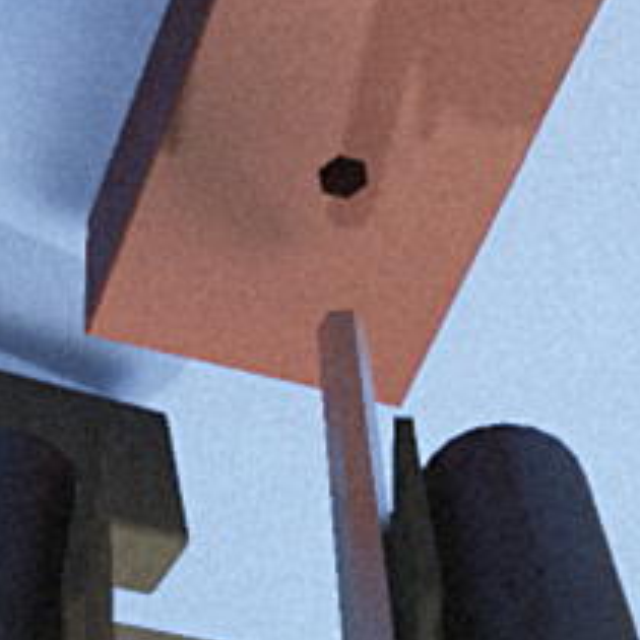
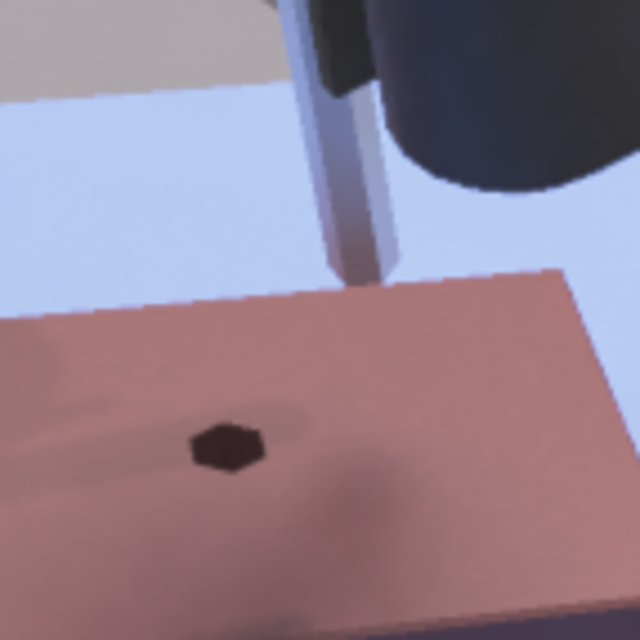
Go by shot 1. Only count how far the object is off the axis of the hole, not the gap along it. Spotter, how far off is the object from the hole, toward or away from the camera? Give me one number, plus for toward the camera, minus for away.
-7.1 mm
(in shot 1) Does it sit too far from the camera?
Yes.
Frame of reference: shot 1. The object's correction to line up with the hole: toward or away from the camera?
Toward
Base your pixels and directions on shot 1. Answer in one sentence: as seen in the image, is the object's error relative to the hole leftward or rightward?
Its error is leftward.
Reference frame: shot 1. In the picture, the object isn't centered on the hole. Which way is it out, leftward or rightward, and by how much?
Leftward, 2.1 mm
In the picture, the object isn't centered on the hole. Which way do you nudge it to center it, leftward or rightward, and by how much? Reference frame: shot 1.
Rightward, 2.1 mm
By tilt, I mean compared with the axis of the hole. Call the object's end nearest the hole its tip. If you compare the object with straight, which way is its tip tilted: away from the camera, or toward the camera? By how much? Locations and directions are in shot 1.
Away from the camera, 12 degrees
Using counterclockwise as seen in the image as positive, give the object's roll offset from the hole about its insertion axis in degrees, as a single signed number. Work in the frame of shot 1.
19
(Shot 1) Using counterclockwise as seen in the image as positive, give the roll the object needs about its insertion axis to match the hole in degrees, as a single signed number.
-19
